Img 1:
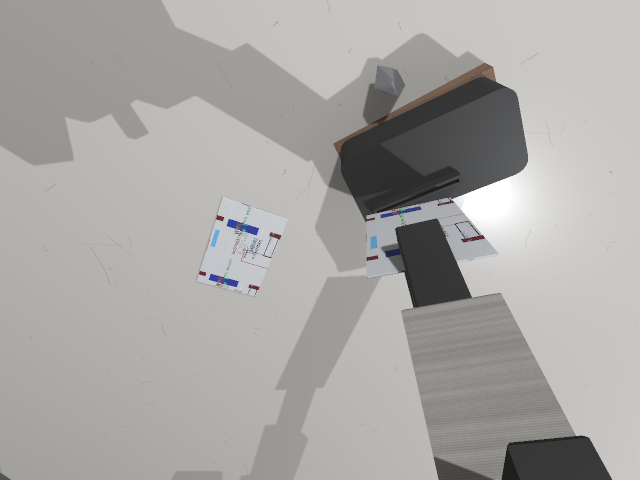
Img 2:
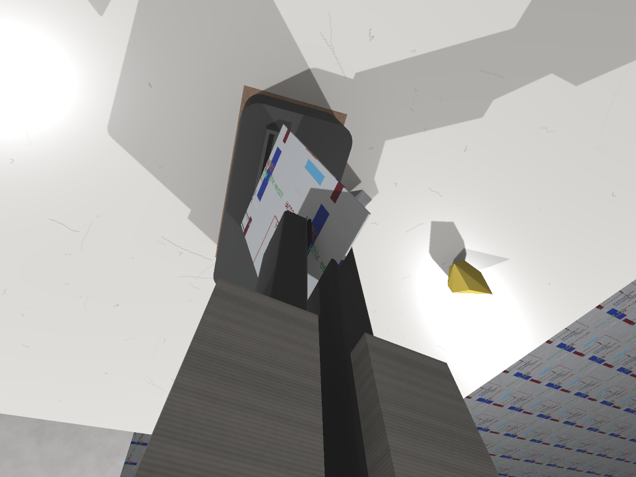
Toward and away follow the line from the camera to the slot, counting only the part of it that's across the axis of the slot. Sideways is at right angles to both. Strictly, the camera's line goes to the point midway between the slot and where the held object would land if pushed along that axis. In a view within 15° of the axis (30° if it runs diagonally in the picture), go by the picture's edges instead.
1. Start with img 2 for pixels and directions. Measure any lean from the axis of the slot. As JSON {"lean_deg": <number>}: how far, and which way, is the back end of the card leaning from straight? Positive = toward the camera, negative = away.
{"lean_deg": -3}
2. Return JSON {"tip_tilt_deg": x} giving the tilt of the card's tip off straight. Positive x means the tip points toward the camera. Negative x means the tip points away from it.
{"tip_tilt_deg": 3}
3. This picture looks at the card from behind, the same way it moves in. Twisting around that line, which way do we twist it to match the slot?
Counterclockwise.
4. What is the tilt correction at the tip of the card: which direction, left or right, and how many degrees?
Right, 12°
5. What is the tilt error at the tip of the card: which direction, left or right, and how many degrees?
Left, 12°
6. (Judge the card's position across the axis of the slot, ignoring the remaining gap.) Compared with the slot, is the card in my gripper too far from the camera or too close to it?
It's too close to the camera.
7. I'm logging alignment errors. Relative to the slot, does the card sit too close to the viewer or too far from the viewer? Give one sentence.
It sits too close to the viewer.
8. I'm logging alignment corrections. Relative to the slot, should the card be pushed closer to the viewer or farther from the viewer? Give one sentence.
It should be pushed farther from the viewer.
